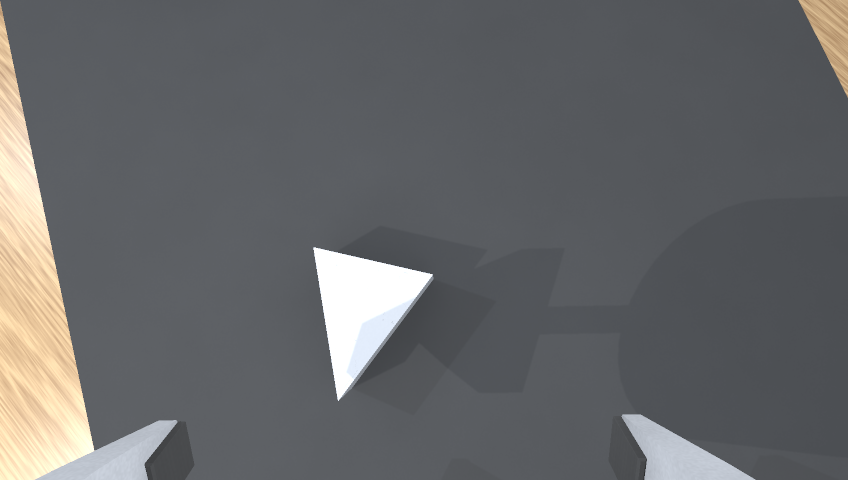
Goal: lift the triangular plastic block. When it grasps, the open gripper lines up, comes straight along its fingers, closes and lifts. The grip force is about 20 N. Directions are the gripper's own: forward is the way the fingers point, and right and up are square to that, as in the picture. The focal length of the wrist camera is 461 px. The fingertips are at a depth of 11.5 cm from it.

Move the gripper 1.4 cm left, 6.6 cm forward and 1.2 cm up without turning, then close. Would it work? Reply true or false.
true
